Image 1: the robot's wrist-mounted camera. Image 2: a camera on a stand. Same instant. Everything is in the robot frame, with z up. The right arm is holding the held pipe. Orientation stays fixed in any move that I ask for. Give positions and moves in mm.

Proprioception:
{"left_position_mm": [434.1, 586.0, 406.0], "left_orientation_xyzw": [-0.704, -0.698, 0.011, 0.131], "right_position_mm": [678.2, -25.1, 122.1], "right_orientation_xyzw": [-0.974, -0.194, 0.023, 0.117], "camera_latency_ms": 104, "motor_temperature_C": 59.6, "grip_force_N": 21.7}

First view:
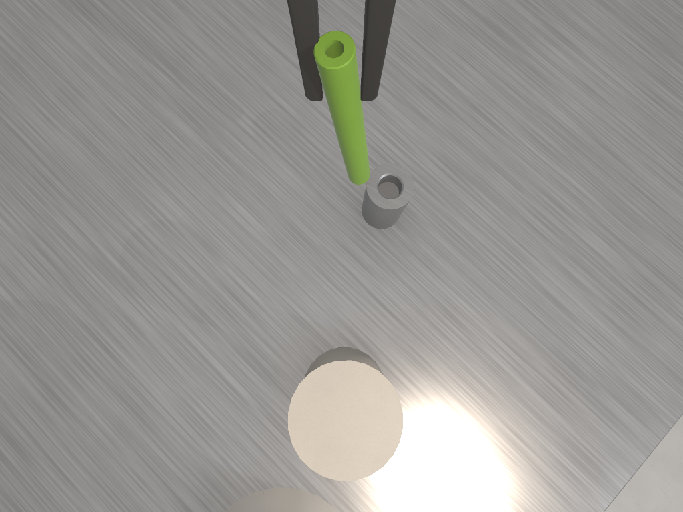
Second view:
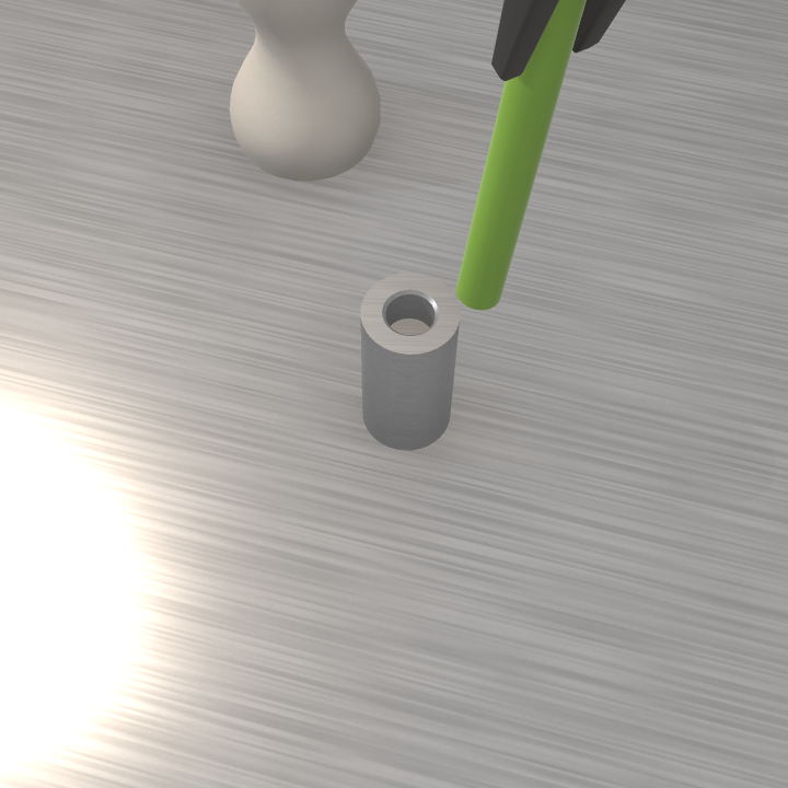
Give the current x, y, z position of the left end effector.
[434.1, 586.0, 406.0]
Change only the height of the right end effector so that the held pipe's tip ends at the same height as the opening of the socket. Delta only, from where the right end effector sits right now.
[0.0, 0.0, -4.1]
